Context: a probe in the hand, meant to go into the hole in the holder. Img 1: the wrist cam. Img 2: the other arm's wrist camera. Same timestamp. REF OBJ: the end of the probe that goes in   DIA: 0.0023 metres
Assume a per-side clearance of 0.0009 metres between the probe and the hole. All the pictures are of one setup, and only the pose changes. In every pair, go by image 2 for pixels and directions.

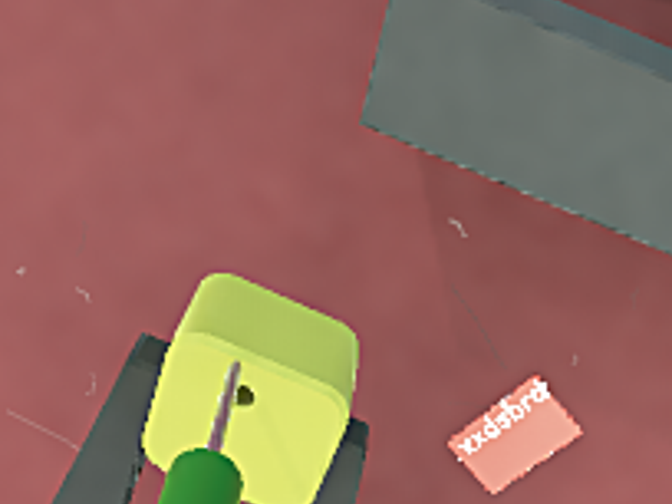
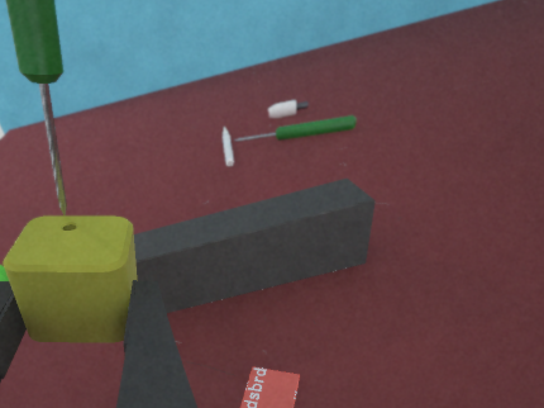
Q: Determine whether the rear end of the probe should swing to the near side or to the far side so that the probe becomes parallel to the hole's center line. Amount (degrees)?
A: near side, 0.4 degrees

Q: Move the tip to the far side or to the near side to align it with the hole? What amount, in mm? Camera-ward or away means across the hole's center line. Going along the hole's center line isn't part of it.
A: near side, 7 mm

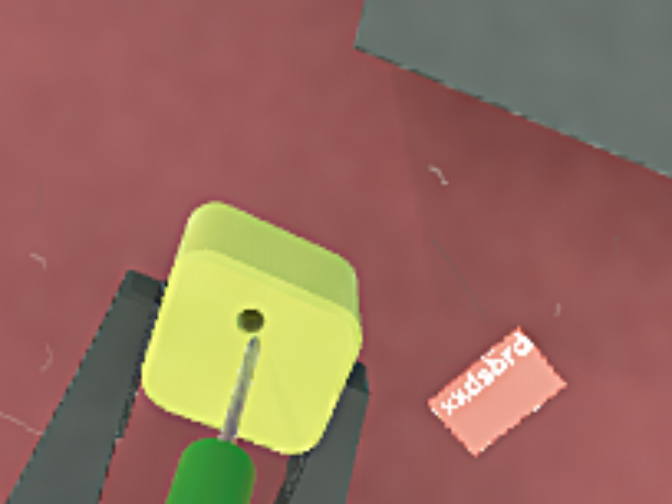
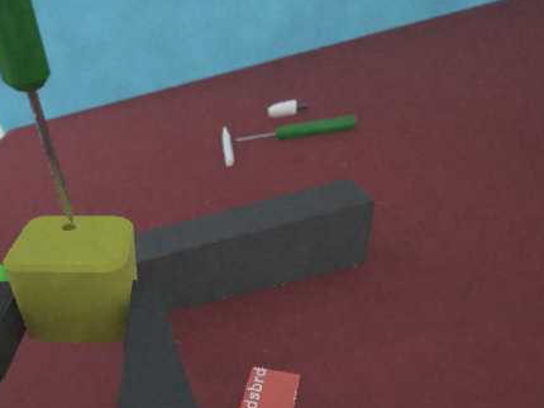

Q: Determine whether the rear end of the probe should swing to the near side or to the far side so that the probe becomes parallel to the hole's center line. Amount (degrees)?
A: far side, 6.8 degrees

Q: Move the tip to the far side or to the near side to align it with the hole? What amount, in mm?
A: far side, 2 mm

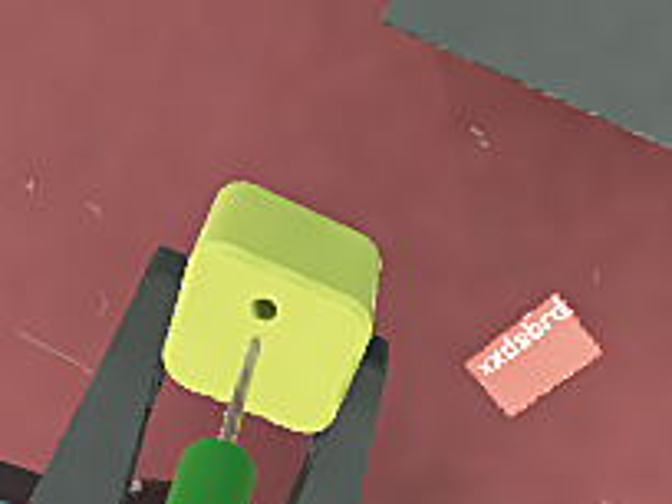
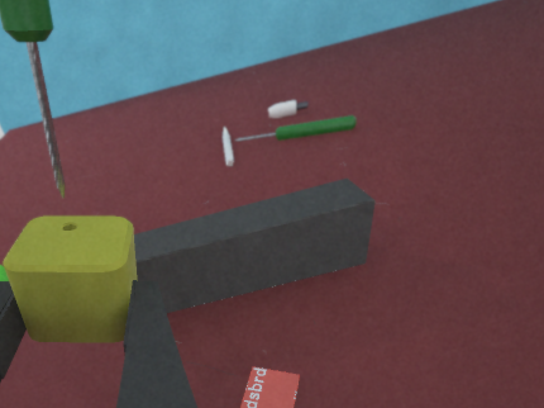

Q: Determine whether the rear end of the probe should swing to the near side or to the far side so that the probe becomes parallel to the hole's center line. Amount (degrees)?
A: 0.0 degrees

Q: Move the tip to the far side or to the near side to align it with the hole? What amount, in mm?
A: 0 mm

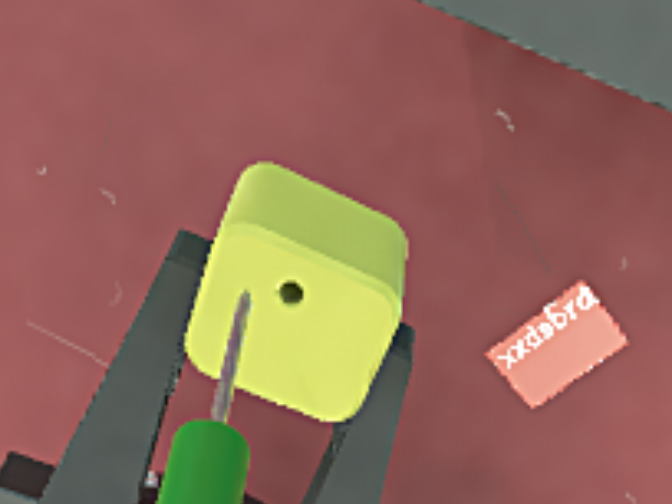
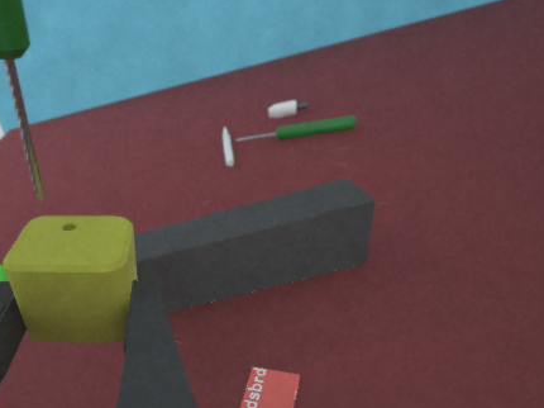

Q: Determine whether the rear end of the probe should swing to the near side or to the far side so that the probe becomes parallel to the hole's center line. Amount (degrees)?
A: far side, 7.2 degrees

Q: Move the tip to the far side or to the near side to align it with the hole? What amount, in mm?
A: near side, 3 mm

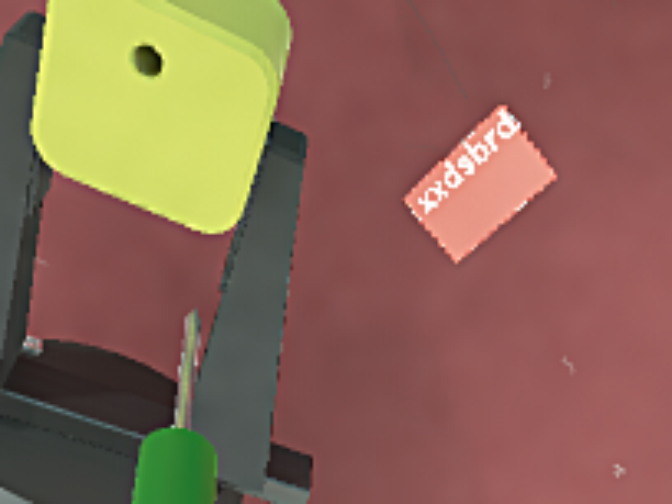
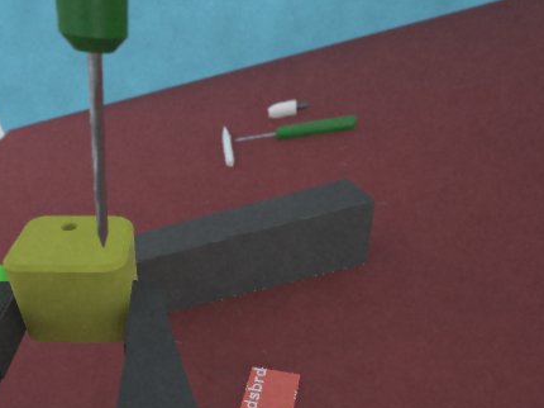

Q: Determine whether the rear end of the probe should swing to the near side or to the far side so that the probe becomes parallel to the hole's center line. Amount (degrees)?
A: far side, 2.0 degrees

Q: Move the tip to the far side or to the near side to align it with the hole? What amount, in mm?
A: far side, 30 mm

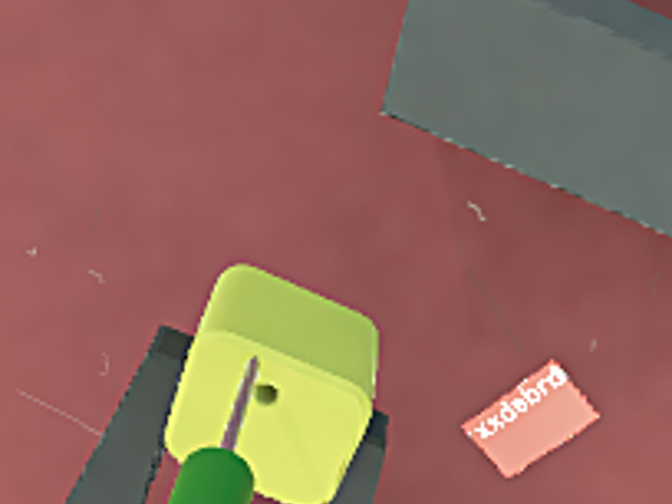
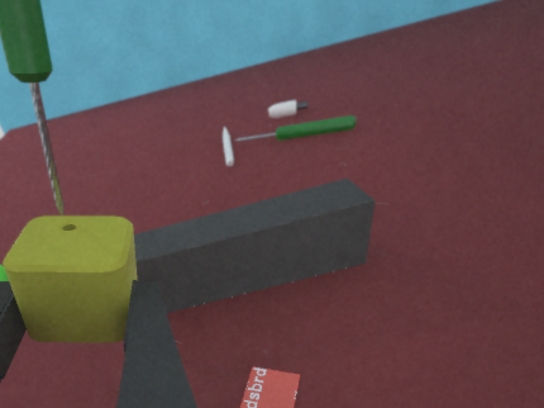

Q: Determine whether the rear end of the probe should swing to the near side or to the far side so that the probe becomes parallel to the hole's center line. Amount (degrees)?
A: near side, 2.1 degrees

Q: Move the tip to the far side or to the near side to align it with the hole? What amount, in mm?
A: near side, 7 mm
